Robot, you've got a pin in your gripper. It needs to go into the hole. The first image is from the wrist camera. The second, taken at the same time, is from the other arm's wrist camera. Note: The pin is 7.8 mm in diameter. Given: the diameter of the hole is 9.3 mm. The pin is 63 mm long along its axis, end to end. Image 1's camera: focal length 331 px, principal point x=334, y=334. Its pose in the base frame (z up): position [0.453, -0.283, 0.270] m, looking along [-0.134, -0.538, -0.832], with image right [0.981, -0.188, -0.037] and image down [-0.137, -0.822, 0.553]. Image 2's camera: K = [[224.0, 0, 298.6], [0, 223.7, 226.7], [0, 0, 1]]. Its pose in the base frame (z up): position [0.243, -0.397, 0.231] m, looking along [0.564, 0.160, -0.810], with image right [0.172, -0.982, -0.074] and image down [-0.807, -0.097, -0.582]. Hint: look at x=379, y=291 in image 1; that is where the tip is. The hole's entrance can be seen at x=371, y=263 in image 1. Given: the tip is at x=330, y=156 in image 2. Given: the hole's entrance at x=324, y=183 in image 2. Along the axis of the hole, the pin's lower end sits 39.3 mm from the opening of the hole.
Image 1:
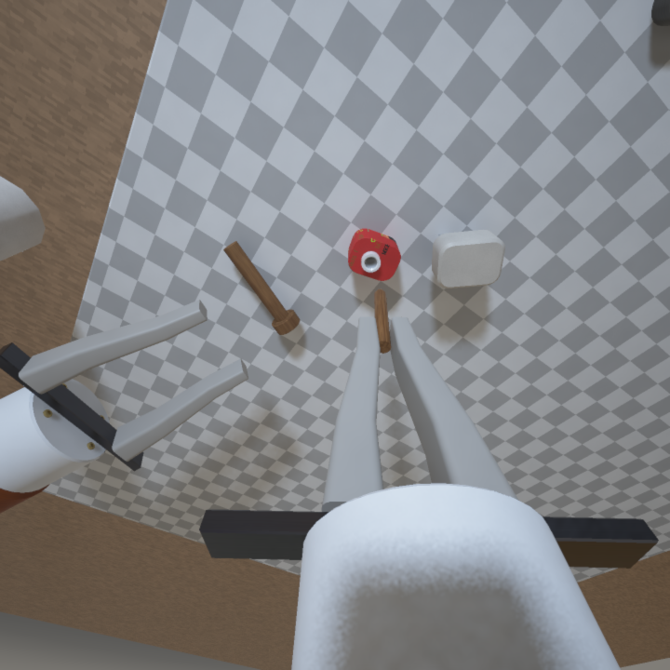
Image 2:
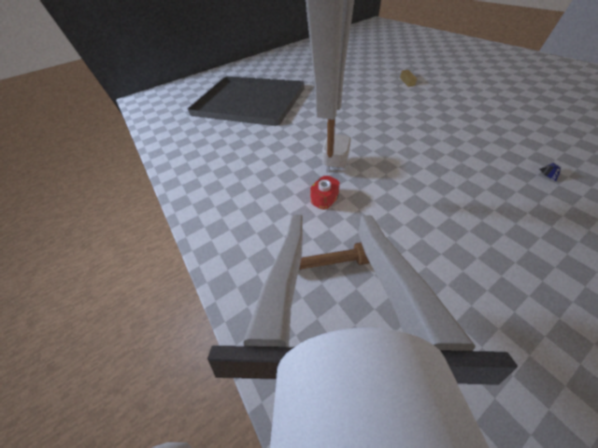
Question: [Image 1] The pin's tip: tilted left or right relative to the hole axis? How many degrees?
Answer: right, 3°
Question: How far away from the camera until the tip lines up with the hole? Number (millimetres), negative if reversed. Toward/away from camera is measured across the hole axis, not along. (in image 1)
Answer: -5.3
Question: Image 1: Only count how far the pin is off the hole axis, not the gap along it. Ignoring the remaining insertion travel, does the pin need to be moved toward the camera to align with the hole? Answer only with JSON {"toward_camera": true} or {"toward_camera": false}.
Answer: {"toward_camera": true}
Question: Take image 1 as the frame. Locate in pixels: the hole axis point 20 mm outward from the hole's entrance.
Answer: x=372, y=273
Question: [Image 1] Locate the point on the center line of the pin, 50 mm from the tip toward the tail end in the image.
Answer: x=382, y=333
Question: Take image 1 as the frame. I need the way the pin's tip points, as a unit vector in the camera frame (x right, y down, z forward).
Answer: [0.08, -0.55, 0.83]
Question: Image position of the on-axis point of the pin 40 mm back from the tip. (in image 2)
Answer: x=331, y=123
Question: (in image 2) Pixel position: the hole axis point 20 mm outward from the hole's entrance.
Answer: x=324, y=171
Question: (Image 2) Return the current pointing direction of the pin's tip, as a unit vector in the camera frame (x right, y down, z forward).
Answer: [0.09, 0.54, 0.83]
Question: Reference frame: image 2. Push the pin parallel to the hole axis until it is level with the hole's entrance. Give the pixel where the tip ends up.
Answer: x=328, y=182
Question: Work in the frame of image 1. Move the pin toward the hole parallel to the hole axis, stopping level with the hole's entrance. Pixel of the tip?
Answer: x=375, y=269
